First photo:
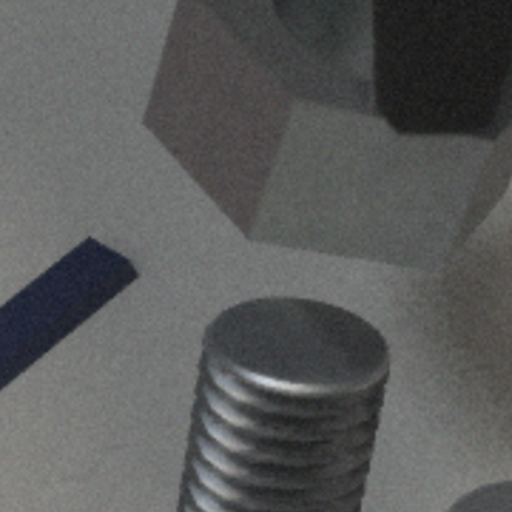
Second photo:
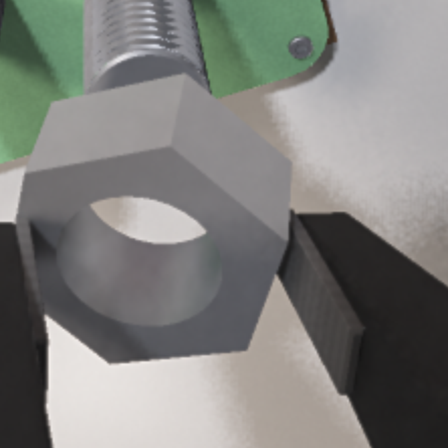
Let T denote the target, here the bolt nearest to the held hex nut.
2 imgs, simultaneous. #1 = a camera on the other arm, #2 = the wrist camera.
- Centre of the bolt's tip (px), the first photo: (301, 339)
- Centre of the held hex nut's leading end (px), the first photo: (333, 163)
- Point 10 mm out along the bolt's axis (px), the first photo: (318, 241)
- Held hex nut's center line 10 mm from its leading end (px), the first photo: (368, 66)
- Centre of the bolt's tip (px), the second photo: (147, 107)
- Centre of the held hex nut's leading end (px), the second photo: (155, 184)
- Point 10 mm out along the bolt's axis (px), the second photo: (151, 148)
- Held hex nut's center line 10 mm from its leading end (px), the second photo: (142, 241)
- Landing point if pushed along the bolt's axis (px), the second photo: (147, 107)
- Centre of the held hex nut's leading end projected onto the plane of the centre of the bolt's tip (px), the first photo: (301, 339)
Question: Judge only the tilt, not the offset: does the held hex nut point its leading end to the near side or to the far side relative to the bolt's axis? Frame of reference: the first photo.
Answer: Far side
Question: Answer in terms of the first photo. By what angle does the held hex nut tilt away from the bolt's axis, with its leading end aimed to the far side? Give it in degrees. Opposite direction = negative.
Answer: 8
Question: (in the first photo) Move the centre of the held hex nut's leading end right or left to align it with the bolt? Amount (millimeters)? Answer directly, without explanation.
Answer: 0 mm
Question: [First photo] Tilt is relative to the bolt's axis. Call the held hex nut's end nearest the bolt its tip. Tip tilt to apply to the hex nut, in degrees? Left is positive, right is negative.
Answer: -7°
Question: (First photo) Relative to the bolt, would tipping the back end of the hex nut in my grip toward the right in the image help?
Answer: No
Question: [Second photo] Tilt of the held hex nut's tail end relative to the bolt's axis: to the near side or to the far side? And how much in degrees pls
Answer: Far side, 3°
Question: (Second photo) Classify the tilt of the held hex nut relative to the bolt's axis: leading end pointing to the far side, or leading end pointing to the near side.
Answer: Near side
